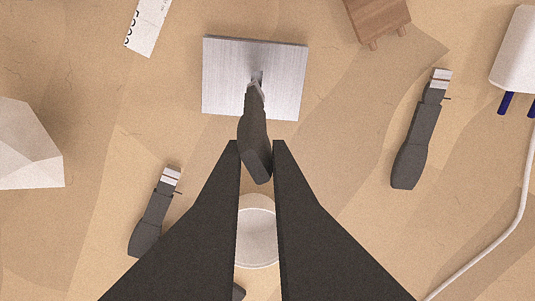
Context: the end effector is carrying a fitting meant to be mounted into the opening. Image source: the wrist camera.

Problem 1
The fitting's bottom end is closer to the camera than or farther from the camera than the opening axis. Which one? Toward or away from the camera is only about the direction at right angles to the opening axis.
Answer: Farther

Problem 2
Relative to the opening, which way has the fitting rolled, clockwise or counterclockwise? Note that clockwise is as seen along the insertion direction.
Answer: Counterclockwise

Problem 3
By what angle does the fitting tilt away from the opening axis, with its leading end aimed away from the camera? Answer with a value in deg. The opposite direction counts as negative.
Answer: -2

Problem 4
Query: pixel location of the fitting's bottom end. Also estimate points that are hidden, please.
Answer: (255, 88)

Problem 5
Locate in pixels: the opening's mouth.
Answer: (256, 79)

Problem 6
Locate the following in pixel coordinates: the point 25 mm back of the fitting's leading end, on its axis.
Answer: (255, 106)

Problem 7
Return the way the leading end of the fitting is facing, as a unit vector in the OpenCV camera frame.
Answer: [-0.03, -0.48, 0.88]

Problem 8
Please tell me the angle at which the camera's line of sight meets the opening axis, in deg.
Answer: 16

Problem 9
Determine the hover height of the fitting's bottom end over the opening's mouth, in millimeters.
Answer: 9.7

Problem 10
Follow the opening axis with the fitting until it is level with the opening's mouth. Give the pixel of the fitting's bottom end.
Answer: (255, 83)
